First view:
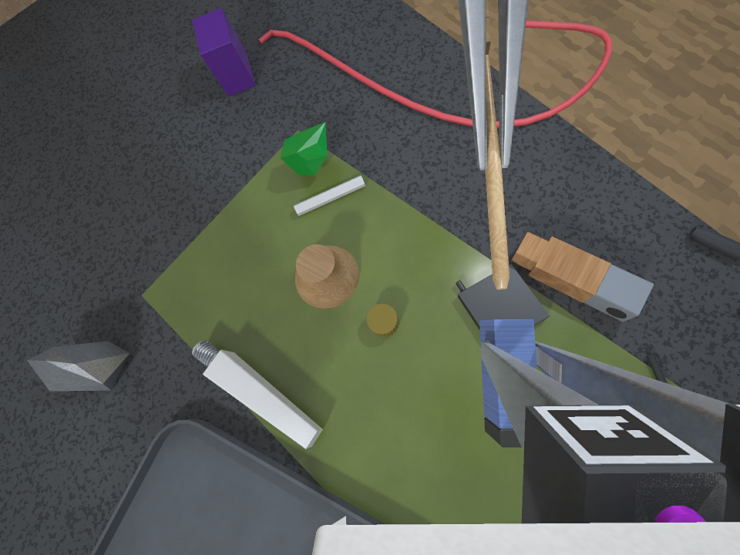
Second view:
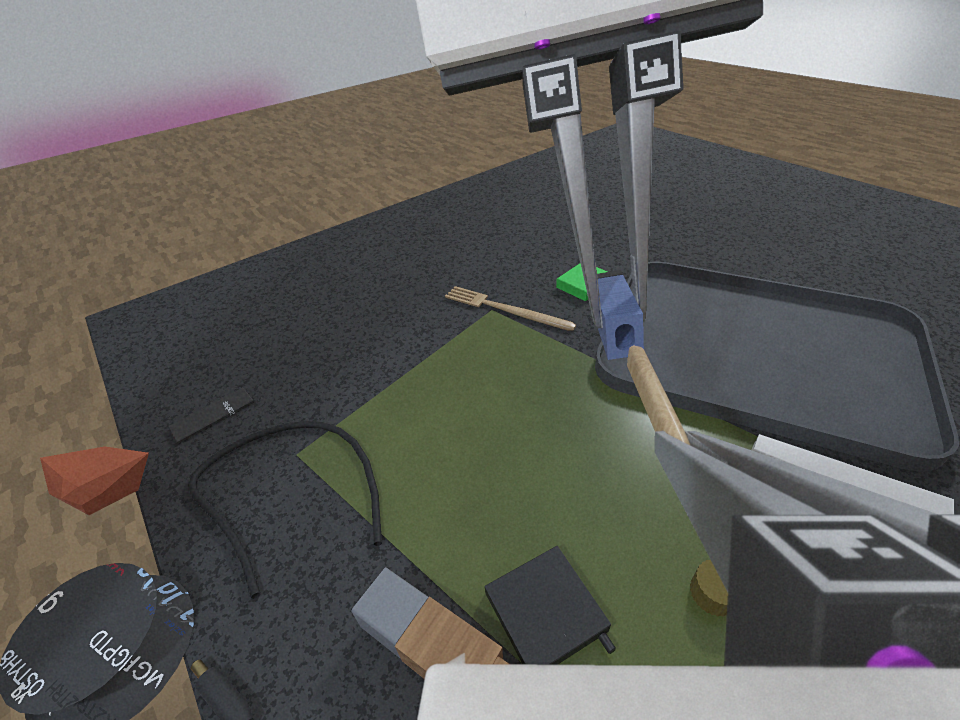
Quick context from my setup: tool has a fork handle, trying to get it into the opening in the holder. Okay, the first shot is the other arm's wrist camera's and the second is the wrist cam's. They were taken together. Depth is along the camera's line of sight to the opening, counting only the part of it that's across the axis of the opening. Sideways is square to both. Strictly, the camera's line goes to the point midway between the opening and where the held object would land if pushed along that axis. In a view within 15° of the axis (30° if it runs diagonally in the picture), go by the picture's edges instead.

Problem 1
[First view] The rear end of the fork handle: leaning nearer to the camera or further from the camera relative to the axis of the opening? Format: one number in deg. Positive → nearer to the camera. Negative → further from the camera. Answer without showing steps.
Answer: +1
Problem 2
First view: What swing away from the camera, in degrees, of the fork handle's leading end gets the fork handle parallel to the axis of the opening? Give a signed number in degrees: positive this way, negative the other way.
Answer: -1
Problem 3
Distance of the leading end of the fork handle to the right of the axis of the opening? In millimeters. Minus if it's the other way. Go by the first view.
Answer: 0
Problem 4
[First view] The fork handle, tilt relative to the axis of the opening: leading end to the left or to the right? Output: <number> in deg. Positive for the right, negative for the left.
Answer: +1
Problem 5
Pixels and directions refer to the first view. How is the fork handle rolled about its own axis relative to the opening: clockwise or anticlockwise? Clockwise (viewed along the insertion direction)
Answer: clockwise
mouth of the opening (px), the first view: [504, 319]
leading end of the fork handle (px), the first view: [501, 289]
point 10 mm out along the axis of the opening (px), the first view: [503, 292]
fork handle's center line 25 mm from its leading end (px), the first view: [497, 223]
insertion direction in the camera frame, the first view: [0.01, 0.99, -0.13]
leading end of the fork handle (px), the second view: [632, 352]
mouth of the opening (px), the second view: [624, 337]
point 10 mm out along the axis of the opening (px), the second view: [630, 351]
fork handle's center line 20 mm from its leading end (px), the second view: [647, 384]
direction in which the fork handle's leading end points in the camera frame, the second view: [0.02, -0.53, 0.85]
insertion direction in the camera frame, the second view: [0.04, -0.54, 0.84]
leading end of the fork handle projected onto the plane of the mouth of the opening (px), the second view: [626, 336]
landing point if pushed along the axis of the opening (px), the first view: [503, 319]
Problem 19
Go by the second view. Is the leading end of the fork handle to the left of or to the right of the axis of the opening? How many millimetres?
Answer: 0 mm
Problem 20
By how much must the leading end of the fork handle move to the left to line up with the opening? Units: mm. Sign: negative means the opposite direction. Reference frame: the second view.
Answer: 0
